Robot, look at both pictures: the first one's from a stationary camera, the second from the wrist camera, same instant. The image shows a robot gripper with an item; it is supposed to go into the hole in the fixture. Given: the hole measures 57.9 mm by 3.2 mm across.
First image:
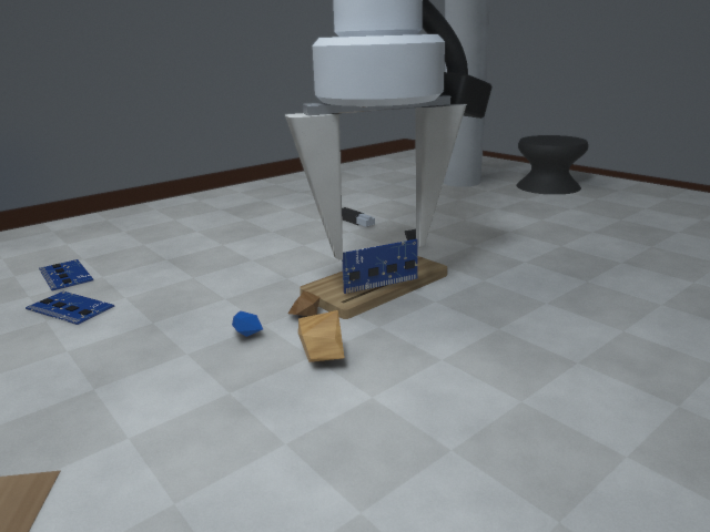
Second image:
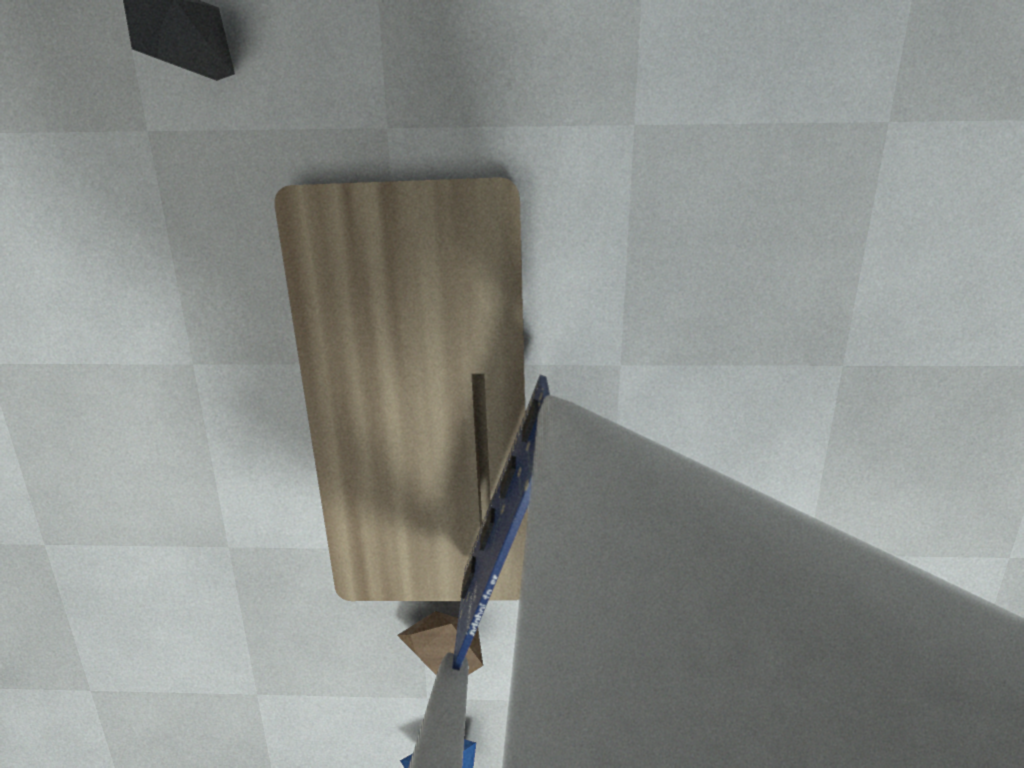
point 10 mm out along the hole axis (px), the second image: x=480, y=503
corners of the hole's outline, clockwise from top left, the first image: x=340, y=301, x=399, y=277, x=402, y=279, x=343, y=303
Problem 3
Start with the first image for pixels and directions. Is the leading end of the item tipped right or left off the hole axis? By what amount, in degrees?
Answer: right, 1°
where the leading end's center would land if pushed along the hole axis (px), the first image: x=381, y=290
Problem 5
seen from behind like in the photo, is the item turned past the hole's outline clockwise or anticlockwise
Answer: clockwise
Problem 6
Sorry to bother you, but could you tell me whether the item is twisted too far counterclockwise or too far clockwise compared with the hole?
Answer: Clockwise
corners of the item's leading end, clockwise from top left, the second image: x=538, y=377, x=545, y=379, x=471, y=566, x=465, y=564
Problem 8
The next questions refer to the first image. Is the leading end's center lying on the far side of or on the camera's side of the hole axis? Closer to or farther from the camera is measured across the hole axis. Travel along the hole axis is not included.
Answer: camera's side
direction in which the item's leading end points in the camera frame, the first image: [0.04, 0.90, 0.42]
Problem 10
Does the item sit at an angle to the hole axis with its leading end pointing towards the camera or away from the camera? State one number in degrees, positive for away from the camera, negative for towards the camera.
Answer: 3
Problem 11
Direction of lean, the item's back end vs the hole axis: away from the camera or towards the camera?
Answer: towards
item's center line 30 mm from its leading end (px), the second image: x=500, y=559
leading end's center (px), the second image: x=502, y=478
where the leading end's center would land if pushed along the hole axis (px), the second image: x=503, y=470
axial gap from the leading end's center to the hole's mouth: 0.0038 m
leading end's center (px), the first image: x=381, y=285
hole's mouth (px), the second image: x=483, y=483
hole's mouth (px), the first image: x=372, y=289
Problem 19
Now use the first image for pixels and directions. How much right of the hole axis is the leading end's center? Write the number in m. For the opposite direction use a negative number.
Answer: 0.0060
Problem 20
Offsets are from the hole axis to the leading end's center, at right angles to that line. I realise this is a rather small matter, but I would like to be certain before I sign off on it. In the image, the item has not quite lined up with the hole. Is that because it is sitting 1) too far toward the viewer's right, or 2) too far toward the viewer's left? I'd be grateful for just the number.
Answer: 1
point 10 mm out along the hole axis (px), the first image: x=372, y=277
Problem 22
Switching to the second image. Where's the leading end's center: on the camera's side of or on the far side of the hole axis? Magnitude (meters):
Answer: camera's side, 0.0042 m
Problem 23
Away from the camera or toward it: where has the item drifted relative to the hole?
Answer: Toward it
